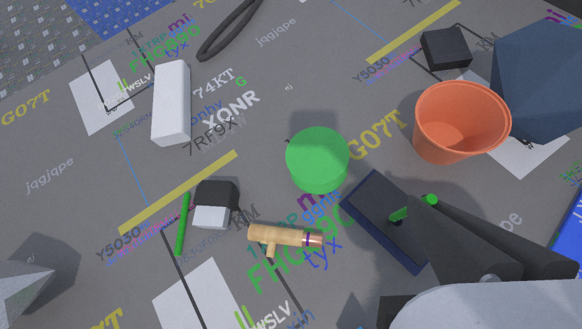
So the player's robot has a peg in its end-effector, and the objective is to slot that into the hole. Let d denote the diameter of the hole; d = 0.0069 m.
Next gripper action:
Tilt the peg's back end 10° left, pivoting on its tip. Move the peg 4.4 mm right. Then push it straight in.
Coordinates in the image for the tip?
x=391, y=218
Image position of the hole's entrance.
x=396, y=220
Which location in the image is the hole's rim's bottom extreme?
x=397, y=225
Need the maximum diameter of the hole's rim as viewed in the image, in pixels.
11
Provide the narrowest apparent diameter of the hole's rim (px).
10
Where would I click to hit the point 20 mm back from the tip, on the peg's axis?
x=405, y=212
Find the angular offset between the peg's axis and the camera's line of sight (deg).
25
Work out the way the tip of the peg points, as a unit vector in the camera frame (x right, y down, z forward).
[-0.02, 0.38, 0.92]
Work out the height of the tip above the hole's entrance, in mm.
5.1
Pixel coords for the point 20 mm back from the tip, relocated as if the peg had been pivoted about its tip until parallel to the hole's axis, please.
x=399, y=212
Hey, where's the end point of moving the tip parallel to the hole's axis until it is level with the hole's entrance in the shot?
x=389, y=220
